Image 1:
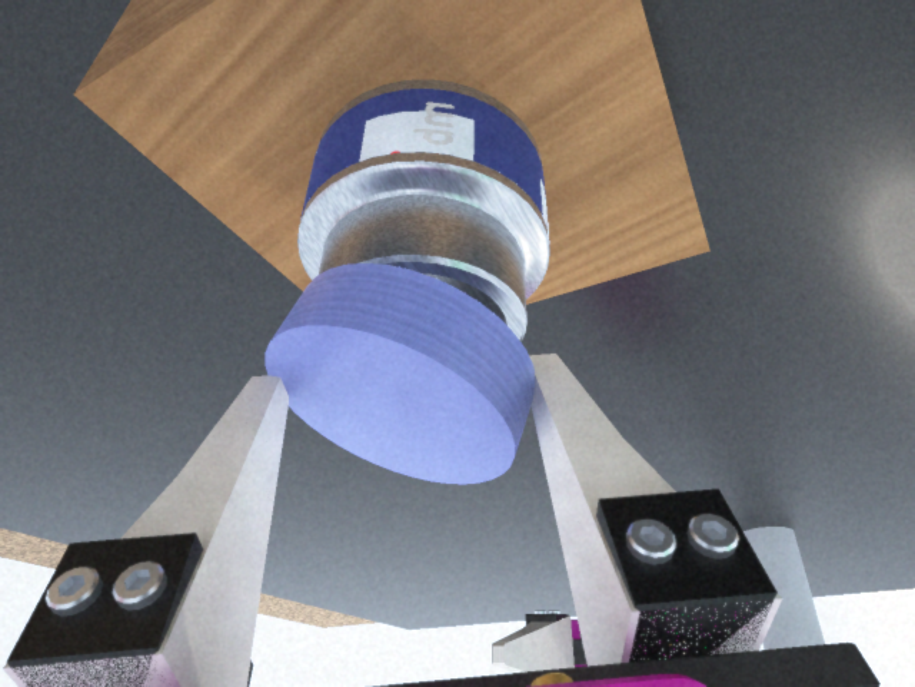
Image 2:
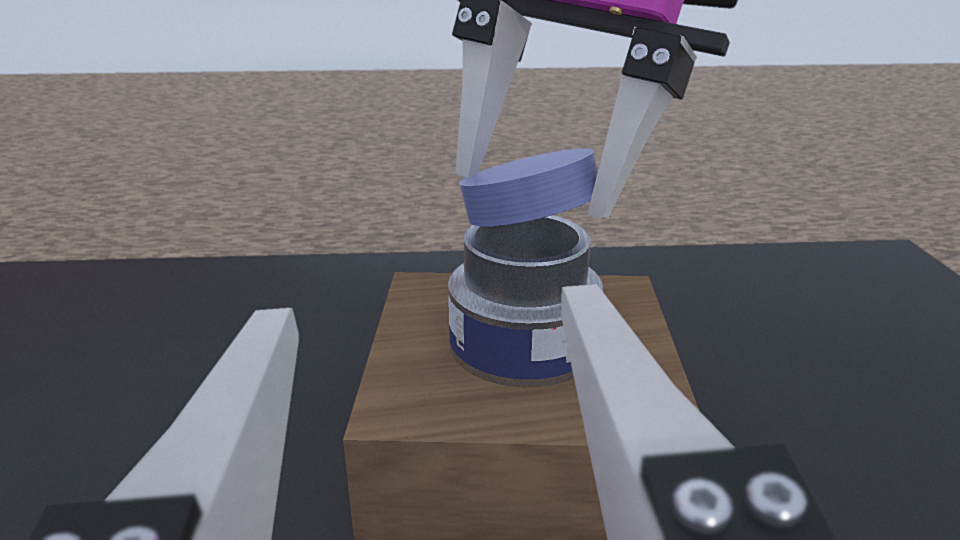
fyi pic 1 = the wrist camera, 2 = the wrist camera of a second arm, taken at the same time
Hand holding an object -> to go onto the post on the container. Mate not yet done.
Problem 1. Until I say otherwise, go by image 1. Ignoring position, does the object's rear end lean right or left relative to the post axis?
left

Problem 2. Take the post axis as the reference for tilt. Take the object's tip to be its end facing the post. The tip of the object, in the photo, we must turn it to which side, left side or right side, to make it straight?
left

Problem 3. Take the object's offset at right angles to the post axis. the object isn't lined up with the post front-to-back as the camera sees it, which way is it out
forward, toward the camera

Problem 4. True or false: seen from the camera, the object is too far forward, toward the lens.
True

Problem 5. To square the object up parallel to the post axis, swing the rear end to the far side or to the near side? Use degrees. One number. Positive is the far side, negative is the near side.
1
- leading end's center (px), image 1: (415, 354)
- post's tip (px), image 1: (419, 330)
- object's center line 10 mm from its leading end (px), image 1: (398, 389)
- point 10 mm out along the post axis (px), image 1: (417, 364)
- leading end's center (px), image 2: (534, 205)
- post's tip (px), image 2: (526, 235)
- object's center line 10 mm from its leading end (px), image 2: (529, 182)
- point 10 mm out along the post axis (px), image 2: (527, 213)
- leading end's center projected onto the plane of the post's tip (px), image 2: (533, 230)
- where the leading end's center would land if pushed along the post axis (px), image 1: (418, 314)

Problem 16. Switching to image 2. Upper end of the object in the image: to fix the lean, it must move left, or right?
right

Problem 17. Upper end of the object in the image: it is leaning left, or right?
left
